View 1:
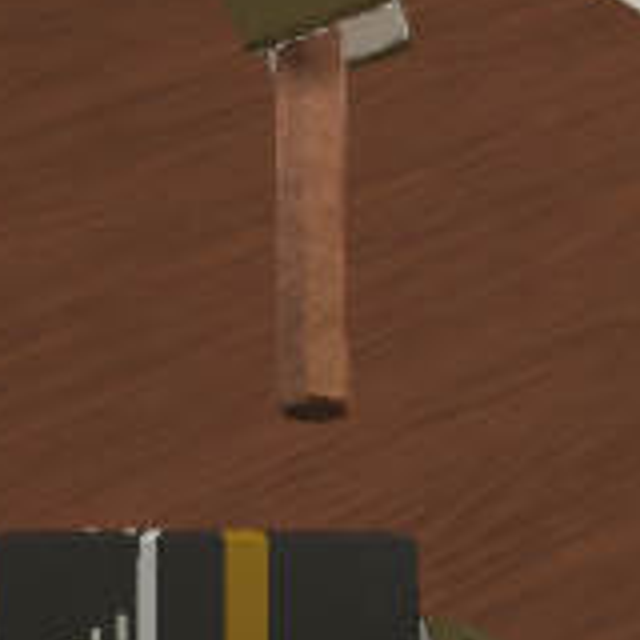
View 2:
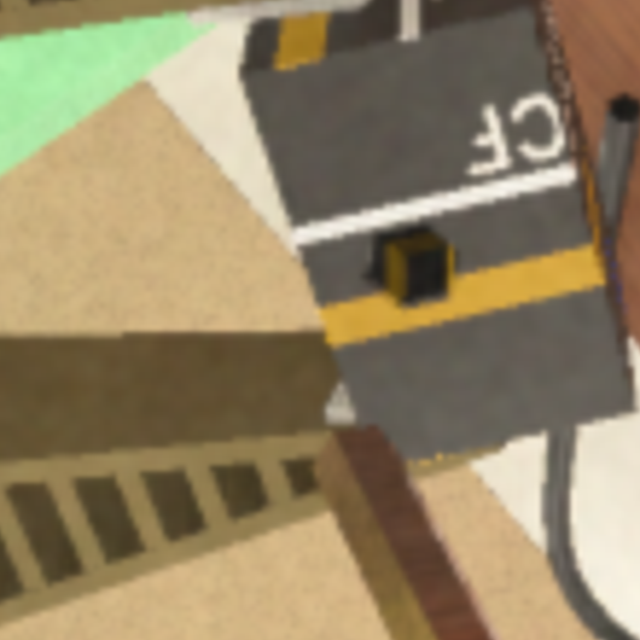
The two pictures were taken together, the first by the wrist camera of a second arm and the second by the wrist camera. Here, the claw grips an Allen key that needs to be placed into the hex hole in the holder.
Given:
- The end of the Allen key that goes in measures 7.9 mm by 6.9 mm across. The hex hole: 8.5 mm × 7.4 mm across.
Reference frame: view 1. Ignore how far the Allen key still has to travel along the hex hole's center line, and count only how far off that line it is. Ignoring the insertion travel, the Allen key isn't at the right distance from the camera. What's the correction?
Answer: Move it farther from the camera.

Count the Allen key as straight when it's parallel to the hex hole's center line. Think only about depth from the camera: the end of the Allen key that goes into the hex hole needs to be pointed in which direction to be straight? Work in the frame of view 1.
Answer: Away from the camera

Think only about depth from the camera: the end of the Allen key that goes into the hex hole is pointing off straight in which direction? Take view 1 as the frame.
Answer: Toward the camera

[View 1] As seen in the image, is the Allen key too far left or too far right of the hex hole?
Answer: Too far right

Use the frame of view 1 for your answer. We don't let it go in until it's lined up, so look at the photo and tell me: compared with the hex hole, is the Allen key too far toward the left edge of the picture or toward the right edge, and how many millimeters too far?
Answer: Toward the right edge, 11.0 mm

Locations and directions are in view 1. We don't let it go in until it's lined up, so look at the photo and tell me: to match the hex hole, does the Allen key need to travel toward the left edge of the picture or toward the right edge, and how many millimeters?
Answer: Toward the left edge, 11.0 mm
